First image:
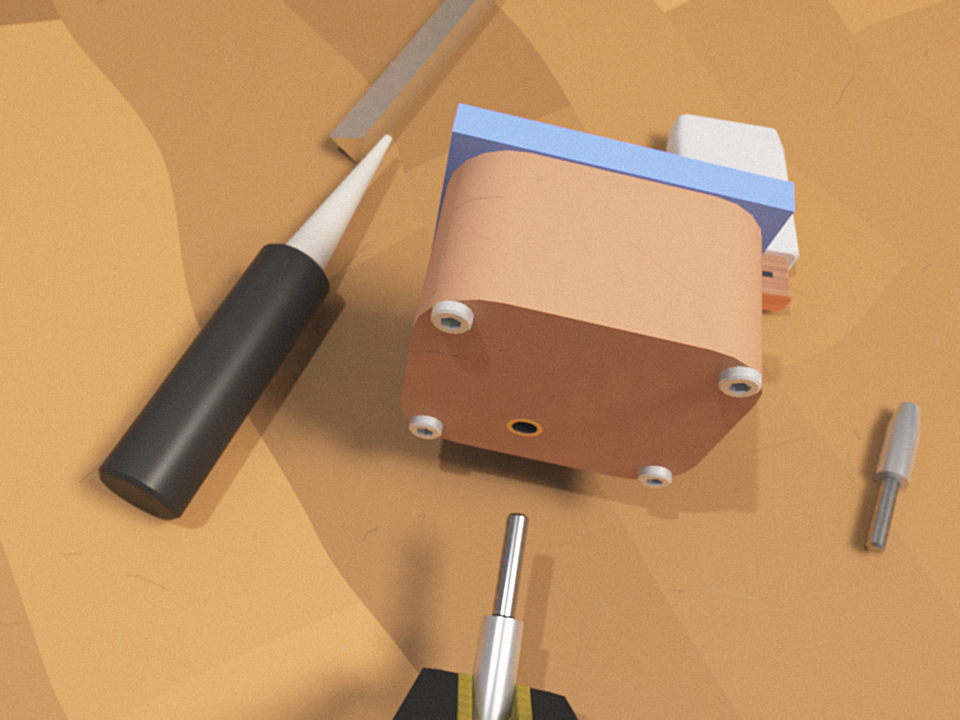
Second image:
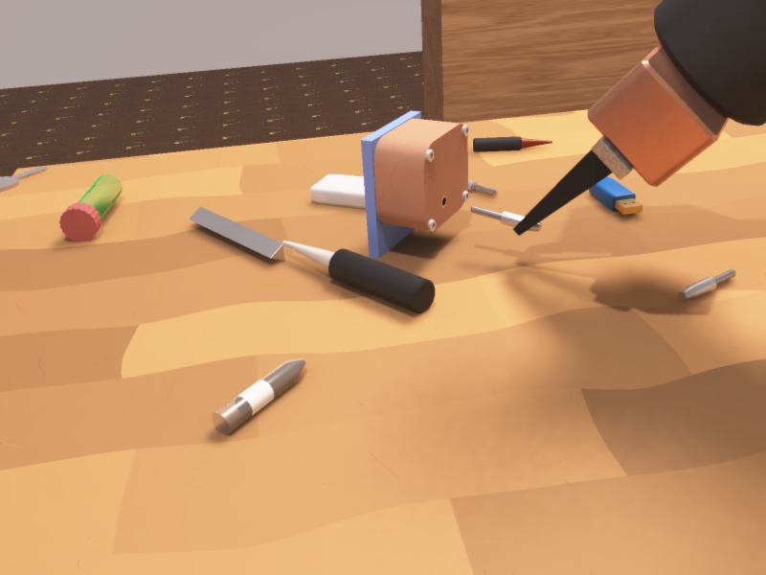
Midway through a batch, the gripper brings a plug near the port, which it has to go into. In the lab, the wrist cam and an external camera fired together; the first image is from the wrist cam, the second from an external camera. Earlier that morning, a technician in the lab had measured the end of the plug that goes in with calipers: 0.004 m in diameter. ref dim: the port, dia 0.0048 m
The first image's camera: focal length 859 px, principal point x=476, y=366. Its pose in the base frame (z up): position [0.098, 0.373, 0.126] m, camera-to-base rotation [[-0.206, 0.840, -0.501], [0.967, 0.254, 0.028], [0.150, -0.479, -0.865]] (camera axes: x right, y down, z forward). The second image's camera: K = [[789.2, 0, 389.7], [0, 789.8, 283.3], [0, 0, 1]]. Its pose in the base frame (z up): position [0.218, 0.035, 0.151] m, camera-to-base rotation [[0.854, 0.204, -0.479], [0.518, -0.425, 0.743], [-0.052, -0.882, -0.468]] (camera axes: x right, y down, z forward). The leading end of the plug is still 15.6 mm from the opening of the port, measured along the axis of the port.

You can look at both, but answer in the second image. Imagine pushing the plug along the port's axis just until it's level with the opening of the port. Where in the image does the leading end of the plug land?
x=445, y=205

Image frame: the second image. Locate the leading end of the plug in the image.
x=471, y=209

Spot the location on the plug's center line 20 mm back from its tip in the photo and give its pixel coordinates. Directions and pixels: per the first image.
x=500, y=632

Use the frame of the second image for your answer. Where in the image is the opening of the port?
x=444, y=201

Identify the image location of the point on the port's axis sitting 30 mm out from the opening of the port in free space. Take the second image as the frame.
x=495, y=209

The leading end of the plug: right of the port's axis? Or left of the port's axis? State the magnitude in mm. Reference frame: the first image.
Right, 1.2 mm

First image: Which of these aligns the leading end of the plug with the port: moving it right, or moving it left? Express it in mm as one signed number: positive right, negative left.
-1.2

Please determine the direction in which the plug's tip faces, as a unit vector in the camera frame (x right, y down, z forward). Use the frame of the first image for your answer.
[0.17, -0.91, 0.39]

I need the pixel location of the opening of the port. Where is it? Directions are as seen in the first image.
x=524, y=427

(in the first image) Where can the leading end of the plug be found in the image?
x=518, y=515

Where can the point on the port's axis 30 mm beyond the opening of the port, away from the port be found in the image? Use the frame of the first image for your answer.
x=499, y=589

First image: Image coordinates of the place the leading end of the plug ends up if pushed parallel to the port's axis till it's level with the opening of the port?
x=530, y=435

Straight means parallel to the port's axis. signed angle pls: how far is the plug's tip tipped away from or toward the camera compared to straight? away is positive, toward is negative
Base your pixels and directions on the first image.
-7°

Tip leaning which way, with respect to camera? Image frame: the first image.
Toward the camera.

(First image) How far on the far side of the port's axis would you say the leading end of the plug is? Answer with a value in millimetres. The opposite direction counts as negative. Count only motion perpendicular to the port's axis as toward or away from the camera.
2.9

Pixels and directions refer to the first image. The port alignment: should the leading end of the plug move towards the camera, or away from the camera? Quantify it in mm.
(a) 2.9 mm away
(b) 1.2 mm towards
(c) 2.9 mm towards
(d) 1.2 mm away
c

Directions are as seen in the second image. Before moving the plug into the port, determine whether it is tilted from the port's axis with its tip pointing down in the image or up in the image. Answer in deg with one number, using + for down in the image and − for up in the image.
-6

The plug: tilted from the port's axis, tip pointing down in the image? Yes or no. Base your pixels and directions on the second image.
No

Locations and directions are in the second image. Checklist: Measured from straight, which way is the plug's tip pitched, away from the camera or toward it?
The tip is pitched 4° toward the camera.

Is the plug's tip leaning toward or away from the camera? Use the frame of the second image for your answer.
It's leaning toward the camera.
